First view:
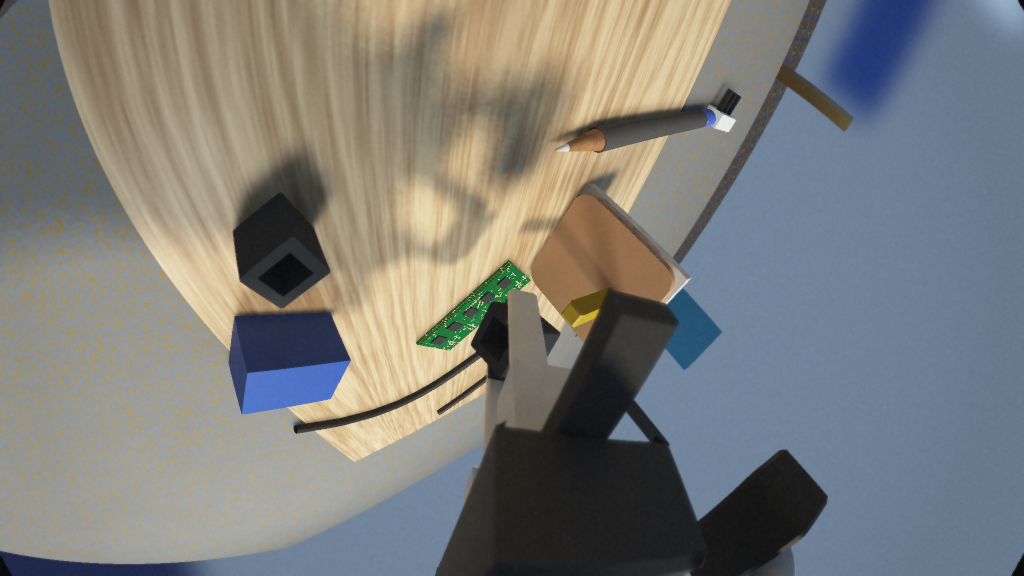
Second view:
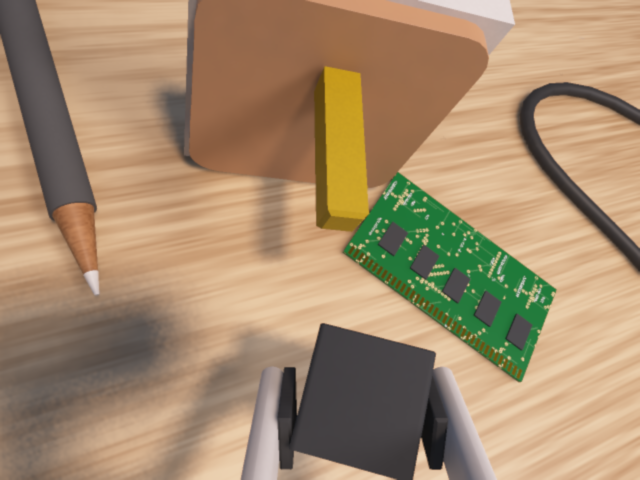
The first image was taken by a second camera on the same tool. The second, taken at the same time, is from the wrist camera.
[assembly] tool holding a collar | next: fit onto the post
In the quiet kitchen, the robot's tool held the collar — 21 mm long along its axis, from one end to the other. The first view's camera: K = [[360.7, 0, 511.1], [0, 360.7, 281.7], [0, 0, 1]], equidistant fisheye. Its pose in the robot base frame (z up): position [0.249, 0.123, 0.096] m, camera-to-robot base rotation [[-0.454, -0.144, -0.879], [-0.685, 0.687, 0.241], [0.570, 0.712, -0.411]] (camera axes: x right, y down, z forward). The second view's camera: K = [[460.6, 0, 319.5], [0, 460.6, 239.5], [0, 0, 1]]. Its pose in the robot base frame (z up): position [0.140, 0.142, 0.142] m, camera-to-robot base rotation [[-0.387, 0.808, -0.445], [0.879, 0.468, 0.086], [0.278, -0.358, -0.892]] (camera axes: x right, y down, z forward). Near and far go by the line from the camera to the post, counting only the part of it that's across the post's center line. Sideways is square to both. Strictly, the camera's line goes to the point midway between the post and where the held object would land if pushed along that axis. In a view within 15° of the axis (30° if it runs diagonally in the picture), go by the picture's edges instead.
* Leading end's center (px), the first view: (532, 339)
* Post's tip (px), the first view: (571, 314)
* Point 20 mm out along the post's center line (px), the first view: (543, 325)
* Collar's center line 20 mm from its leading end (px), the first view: (498, 338)
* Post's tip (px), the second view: (341, 224)
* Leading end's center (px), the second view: (373, 339)
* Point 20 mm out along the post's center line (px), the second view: (345, 315)
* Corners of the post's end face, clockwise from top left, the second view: (331, 215), (363, 219), (351, 231), (321, 228)
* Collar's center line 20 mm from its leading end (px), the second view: (349, 446)
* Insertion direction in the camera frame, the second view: [-0.02, -0.93, 0.37]
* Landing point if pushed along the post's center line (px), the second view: (366, 222)
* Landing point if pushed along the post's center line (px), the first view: (568, 324)
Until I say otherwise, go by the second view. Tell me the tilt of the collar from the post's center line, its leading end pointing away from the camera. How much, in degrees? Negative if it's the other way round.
-5
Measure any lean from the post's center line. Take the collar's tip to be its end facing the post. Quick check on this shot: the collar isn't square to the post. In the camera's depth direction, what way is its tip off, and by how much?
Toward the camera, 5°
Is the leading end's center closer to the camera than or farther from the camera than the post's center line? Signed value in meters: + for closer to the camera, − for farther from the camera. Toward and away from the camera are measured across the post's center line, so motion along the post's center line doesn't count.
0.0003
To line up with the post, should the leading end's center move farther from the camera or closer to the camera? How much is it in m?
Farther, 0.0003 m
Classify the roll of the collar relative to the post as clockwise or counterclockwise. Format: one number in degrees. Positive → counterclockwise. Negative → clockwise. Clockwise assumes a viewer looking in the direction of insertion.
17
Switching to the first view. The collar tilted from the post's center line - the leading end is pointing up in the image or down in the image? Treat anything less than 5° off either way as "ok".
Down
